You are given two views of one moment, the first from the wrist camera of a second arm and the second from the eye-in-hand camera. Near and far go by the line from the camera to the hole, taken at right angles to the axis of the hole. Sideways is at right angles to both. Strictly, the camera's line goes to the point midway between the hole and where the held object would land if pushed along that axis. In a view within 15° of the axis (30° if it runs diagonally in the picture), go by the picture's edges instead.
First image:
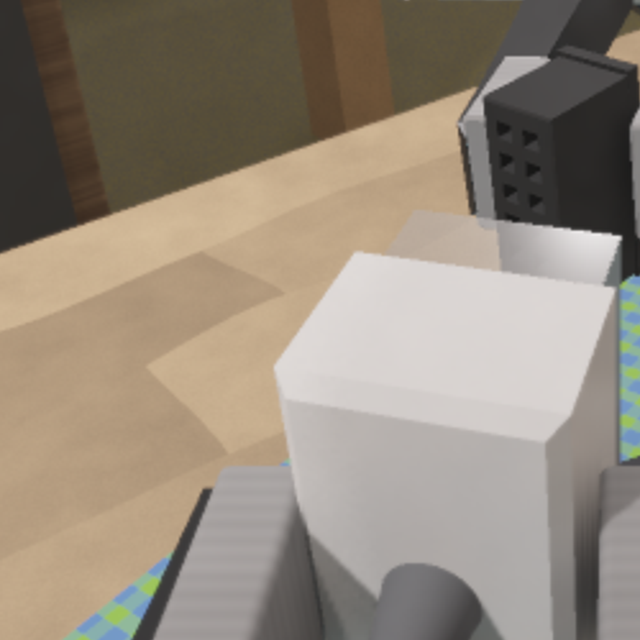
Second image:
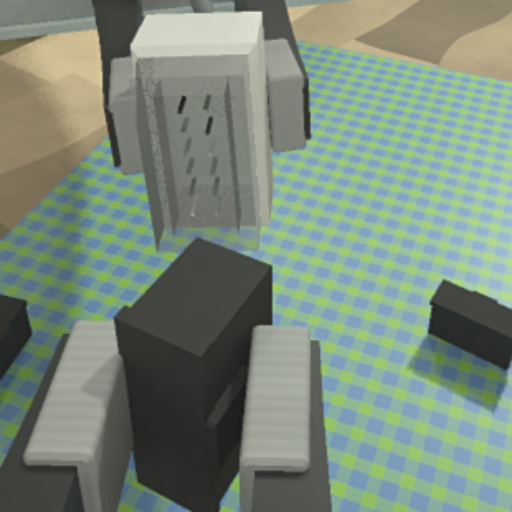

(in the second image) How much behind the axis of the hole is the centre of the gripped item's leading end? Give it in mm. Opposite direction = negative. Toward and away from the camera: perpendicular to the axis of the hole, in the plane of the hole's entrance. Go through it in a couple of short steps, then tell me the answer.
The second image: leading end at [237, 329], hole at [197, 169]
The first image: leading end at [524, 213], hole at [523, 382]
Let g be the gap along the axis, d the offset away from the second image's camera, and s the offset to the right in the second image
s ≈ 10.2 mm
In the second image it looks 19.3 mm out along the axis: 0.58 g + 0.81 d - 0.06 s = 19.3
In the first image it looks 17.9 mm out along the axis: 0.71 g - 0.59 d - 0.38 s = 17.9
Solving: g = 32.0 mm, d = 1.6 mm
=> 1.6

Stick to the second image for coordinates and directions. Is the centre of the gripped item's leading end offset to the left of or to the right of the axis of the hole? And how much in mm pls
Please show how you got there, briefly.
Leading end at [237, 329], hole at [197, 169]
Gap along the axis ≈ 31.9 mm
Pushed straight in, it lands at [255, 187]
Its miss has a component of 59.8 px to the right
Scale that way ≈ 5.89 px/mm
Offset = 59.8 / 5.89 = 10.2 mm
=> right, 10.2 mm

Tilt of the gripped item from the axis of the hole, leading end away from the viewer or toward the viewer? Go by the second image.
toward

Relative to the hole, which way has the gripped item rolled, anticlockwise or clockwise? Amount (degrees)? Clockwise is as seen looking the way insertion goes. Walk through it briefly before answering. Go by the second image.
Across its leading end, its midline runs from [203, 314] to [273, 344]
Matched to the hole, that would run from [203, 316] to [273, 342]
So it's rolled about 4° clockwise
=> clockwise, 4°
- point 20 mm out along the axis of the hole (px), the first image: [576, 256]
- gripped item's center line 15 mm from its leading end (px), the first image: [603, 162]
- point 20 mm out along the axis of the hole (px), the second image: [177, 248]
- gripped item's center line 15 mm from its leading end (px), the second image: [170, 419]
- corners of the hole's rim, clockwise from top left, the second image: [152, 96], [224, 94], [238, 236], [173, 237]
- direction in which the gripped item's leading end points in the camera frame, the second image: [0.44, -0.42, 0.79]
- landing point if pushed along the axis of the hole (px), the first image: [429, 397]
